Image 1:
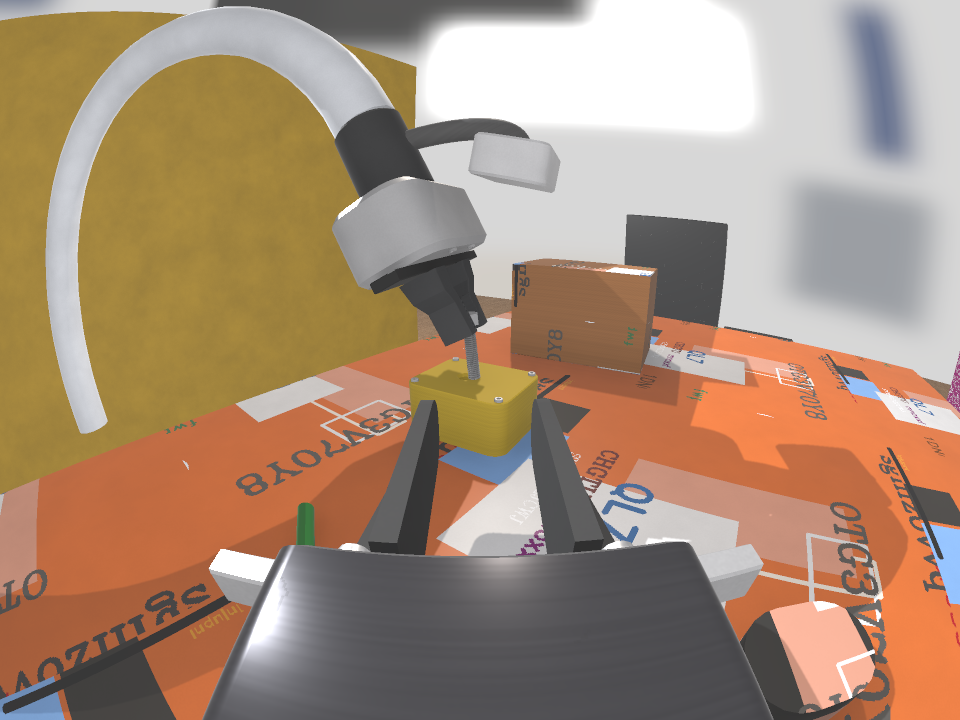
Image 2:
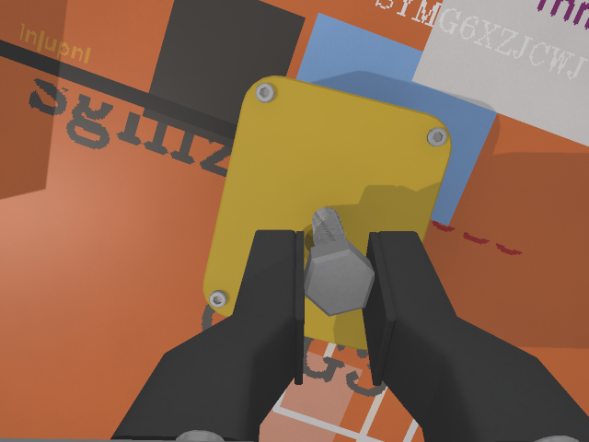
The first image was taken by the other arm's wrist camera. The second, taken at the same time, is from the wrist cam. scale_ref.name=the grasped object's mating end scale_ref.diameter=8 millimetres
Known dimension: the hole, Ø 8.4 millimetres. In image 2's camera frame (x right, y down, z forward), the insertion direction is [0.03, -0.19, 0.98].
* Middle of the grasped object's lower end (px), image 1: [474, 377]
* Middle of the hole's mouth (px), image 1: [465, 376]
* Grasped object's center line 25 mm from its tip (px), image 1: [470, 340]
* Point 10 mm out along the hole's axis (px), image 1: [465, 361]
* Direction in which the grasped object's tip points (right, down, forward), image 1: [0.10, 0.95, 0.30]
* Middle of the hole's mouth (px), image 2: [319, 242]
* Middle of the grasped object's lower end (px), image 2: [325, 220]
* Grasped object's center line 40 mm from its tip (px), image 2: [338, 281]
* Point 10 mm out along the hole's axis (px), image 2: [320, 252]
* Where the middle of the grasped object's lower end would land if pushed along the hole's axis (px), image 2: [325, 219]
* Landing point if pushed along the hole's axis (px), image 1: [474, 378]

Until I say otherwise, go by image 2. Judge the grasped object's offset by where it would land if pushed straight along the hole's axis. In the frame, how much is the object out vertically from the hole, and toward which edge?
6.7 mm, toward the top edge

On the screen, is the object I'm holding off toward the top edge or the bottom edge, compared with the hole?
top

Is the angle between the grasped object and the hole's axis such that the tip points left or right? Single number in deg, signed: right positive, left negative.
-1

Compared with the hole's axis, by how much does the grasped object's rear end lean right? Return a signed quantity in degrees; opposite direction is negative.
1

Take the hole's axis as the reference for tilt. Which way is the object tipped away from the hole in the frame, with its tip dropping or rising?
rising

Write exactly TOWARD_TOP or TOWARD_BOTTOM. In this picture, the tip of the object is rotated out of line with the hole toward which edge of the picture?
TOWARD_TOP

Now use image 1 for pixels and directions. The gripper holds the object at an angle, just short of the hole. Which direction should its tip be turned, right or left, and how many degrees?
Left, 6 degrees

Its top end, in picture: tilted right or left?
left

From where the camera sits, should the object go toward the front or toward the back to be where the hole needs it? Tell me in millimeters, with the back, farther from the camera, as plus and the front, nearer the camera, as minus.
+3.7 mm

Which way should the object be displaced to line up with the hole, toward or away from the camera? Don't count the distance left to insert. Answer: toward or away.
away
